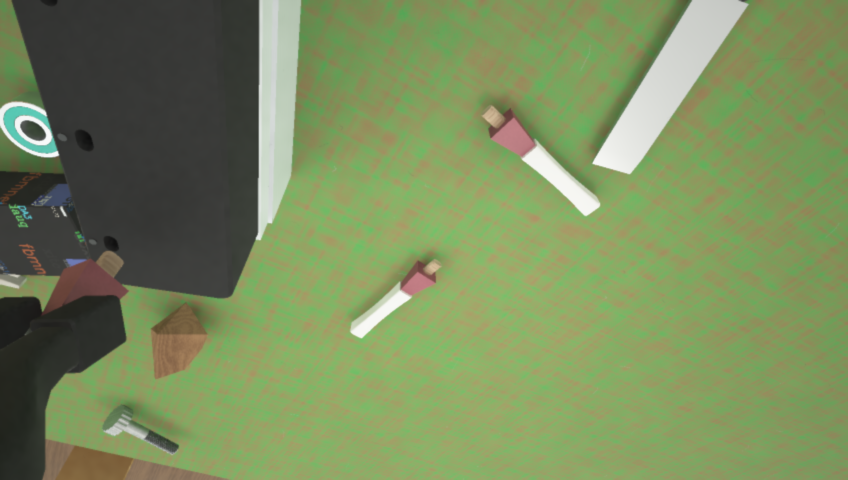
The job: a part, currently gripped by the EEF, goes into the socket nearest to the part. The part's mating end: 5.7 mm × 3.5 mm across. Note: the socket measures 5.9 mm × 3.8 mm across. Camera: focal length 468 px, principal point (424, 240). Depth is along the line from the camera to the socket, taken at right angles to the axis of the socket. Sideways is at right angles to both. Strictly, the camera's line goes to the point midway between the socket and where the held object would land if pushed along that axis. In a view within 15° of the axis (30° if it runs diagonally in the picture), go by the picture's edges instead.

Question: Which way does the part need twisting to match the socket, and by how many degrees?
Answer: Clockwise, 36°
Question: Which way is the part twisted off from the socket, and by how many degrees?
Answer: Counterclockwise, 36°
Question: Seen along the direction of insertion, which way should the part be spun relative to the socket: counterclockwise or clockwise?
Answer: It should be spun clockwise.
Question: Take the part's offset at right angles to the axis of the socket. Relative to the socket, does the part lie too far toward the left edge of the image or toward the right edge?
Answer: It lies too far toward the right edge.
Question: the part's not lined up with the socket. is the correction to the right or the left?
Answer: to the left
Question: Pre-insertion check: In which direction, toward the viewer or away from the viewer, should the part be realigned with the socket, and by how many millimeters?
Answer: Away from the viewer, 4.1 mm
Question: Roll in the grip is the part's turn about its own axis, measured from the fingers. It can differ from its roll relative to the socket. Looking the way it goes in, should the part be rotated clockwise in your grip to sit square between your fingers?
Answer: Yes
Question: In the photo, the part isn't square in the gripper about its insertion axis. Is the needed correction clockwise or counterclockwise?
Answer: Clockwise
